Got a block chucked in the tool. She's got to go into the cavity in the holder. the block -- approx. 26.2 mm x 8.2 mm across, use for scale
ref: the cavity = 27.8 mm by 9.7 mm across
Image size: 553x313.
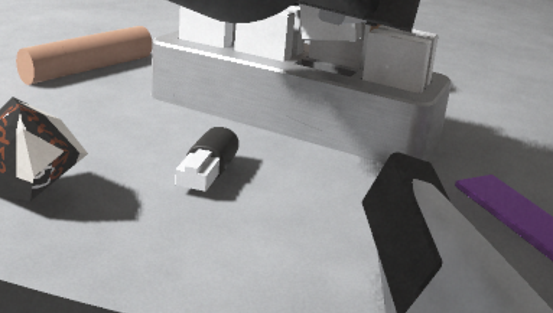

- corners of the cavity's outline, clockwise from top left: (293, 63), (302, 59), (357, 71), (350, 76)
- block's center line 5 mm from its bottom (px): (331, 28)
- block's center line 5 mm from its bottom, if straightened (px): (332, 28)
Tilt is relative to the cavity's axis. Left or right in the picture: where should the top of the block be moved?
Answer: Right
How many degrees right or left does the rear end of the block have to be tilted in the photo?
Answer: 9° right.
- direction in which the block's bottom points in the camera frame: [0.08, 0.95, 0.29]
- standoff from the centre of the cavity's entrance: 12.4 mm
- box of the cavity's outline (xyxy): [293, 59, 357, 76]
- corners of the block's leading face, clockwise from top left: (303, 40), (309, 37), (360, 39), (355, 41)
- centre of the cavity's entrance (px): (325, 67)
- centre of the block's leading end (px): (331, 39)
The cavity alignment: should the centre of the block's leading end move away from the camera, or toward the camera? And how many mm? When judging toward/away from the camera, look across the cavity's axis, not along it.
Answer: Hard to tell from this view: probably between 9.0 mm toward and 1.0 mm away. A closer look or another angle would help.
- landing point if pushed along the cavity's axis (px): (328, 65)
